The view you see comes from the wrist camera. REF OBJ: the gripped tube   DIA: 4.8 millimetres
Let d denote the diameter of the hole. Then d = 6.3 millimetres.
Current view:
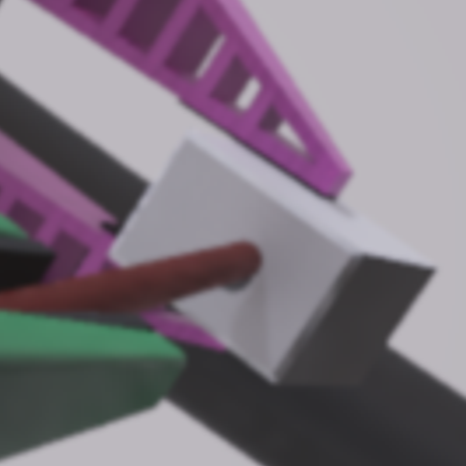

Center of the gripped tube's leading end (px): (243, 259)
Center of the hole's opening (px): (232, 267)
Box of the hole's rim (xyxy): [209, 242, 255, 292]
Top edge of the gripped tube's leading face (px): (246, 240)
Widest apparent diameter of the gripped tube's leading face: 39 px
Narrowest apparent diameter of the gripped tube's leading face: 38 px
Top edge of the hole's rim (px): (236, 242)
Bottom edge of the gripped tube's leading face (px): (241, 278)
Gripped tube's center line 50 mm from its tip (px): (136, 288)
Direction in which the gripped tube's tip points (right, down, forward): [0.34, -0.05, 0.94]
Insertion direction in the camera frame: [0.50, 0.07, 0.86]
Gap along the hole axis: 0.6 mm
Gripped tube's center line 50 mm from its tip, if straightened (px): (52, 227)
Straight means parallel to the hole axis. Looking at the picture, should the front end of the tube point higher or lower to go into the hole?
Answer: lower
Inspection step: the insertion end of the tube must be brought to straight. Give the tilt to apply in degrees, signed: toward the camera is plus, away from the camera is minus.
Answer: 11°
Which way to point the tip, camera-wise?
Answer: Toward the camera.
